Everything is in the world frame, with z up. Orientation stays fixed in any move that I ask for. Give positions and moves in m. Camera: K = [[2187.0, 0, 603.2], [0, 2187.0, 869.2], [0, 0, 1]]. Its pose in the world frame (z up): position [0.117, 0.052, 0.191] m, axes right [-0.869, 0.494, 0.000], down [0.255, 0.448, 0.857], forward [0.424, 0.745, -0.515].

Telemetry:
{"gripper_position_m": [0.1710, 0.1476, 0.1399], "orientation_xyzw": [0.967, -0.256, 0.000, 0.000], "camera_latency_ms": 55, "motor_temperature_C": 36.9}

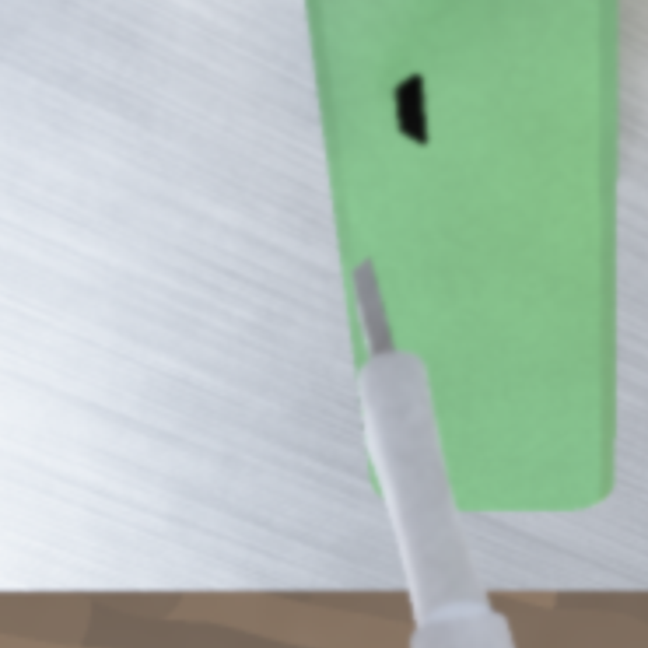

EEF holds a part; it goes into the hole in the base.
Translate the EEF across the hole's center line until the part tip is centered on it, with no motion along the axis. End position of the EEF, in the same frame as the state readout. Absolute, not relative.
[0.1654, 0.1443, 0.1399]
